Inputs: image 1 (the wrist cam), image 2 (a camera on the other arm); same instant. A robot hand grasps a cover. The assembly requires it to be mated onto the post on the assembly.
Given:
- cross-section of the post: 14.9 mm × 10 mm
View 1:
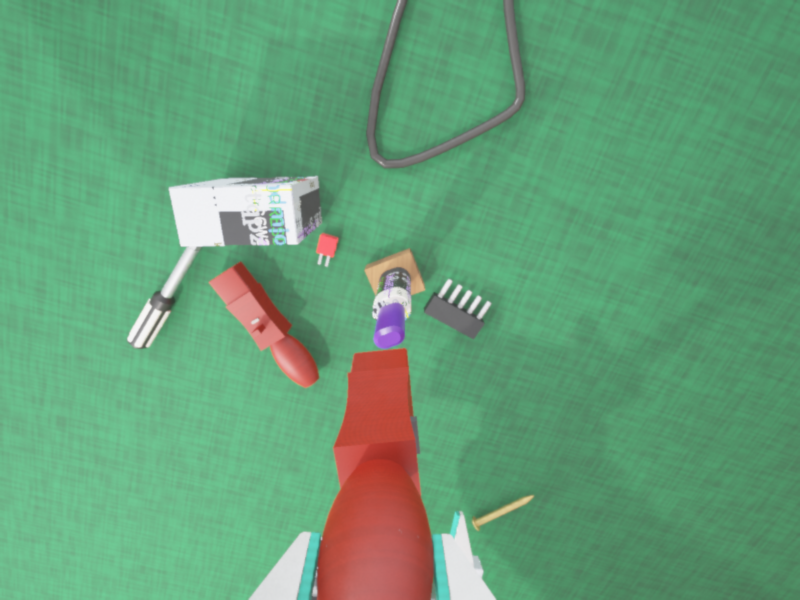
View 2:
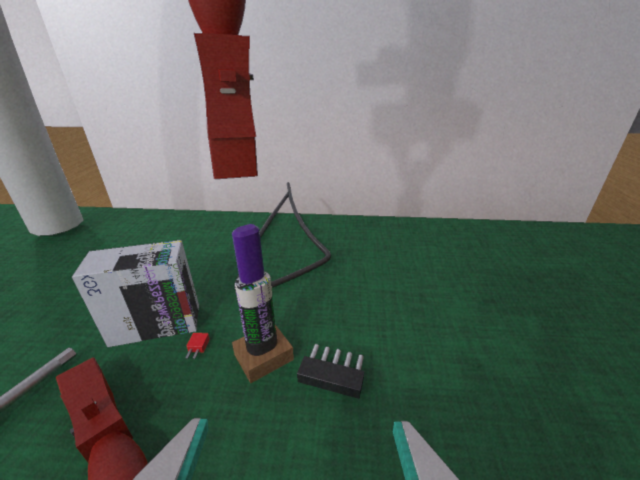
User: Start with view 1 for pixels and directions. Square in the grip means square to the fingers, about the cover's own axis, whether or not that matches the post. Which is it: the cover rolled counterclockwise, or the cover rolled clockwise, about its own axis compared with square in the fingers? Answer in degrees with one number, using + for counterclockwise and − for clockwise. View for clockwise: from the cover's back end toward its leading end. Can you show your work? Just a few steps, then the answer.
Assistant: Across its leading end, its midline runs from [356, 371] to [408, 365]
Square in the fingers, that would run from [355, 367] to [408, 369]
So it's rolled about 8° counterclockwise
=> +8
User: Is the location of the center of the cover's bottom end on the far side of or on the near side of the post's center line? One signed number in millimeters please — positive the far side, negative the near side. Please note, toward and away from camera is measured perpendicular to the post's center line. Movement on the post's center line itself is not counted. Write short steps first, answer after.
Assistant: View 1: leading end at [382, 368], post at [389, 339]
View 2: leading end at [234, 173], post at [245, 228]
Let g be the gap along the axis, d the offset away from view 1's camera, and s the offset to the right in view 1
s ≈ -1.4 mm
In view 1 it looks 11.5 mm out along the axis: 0.43 g + 0.9 d + 0.01 s = 11.5
In view 2 it looks 27.4 mm out along the axis: 0.88 g - 0.46 d - 0.07 s = 27.4
Solving: g = 30.2 mm, d = -1.6 mm
=> -1.6
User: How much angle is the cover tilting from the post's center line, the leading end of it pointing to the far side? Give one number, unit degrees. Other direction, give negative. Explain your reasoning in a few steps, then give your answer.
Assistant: If it were straight, the cover would be seen about 30° from end-on
It's seen about 28° from end-on
Its back end leans 30 - 28 = 2° to the near side, so its leading end points to the far side
=> +2
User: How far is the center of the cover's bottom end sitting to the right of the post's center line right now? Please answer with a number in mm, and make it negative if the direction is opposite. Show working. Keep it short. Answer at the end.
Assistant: Leading end at [382, 368], post at [389, 339]
Gap along the axis ≈ 30.1 mm
Pushed straight on, it lands at [386, 335]
Its miss has a component of 3.2 px left
Scale that way ≈ 2.18 px/mm
Offset = 3.2 / 2.18 = 1.5 mm
=> -1.5
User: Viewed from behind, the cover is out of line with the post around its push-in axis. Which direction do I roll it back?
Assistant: Counterclockwise
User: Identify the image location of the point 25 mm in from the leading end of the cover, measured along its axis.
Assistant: [381, 404]
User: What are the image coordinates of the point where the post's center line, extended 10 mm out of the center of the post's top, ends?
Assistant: [388, 349]
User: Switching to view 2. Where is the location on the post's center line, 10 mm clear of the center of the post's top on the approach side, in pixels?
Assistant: [242, 211]
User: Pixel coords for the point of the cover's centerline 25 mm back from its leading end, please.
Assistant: [229, 119]
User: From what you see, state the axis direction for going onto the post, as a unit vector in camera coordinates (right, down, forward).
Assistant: [0.01, 0.86, 0.52]
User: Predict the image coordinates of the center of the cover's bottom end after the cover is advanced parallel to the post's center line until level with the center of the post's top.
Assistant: [242, 226]
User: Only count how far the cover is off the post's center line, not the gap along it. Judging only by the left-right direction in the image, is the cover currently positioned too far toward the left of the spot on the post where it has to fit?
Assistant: Yes
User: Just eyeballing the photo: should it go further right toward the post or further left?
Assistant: It should go further right.
